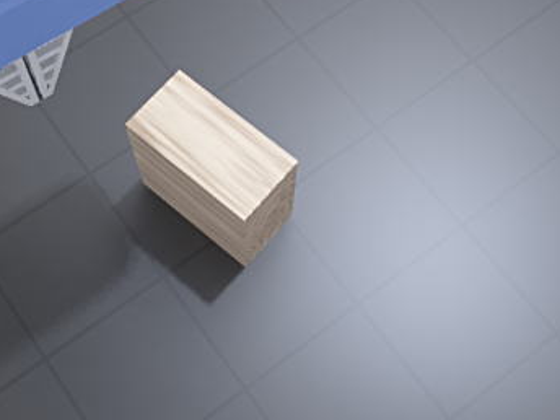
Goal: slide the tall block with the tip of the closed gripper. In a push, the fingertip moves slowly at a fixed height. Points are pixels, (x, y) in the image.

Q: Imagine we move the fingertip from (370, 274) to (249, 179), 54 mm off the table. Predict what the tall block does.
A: It slides along with almost no turn.

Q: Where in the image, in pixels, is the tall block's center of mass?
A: (214, 172)

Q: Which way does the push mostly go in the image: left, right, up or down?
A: left
